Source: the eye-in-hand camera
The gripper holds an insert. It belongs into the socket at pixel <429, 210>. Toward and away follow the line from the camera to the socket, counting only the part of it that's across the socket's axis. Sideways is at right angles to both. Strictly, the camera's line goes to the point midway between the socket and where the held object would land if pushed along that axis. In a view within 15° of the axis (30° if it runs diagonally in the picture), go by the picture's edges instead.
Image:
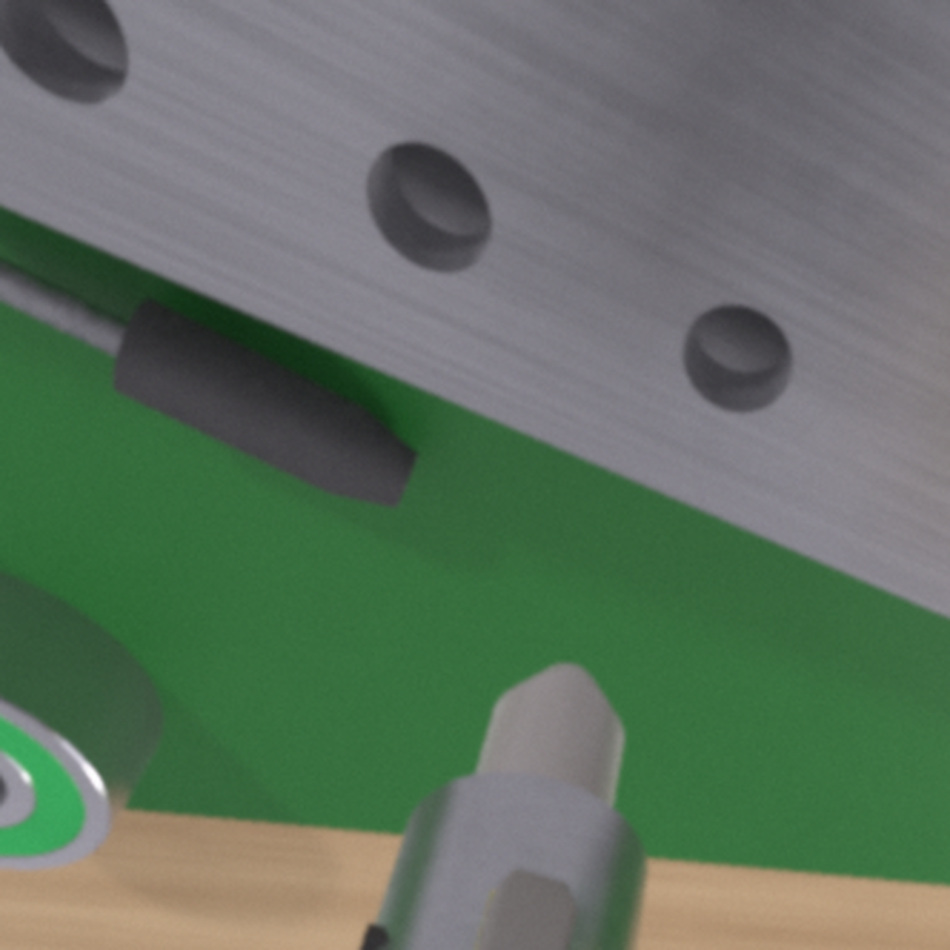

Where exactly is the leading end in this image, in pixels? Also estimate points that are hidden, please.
[569, 684]

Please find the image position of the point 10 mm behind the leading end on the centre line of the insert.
[549, 770]

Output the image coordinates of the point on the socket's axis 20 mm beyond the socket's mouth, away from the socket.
[360, 325]

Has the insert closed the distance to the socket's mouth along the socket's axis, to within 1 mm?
no

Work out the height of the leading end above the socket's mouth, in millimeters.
32.3 mm

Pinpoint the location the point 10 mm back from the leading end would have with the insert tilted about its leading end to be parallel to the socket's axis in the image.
[546, 774]

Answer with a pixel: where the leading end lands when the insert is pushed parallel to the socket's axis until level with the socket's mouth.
[626, 461]

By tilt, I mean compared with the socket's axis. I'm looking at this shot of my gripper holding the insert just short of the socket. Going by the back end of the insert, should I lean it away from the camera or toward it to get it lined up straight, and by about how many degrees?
Away from the camera, 3°

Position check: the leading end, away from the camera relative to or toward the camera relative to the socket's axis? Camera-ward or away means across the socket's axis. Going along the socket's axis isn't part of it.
away

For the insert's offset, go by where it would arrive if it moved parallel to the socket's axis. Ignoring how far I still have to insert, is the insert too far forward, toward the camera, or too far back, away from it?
It's too far back.

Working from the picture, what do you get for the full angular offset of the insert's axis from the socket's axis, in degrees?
3°
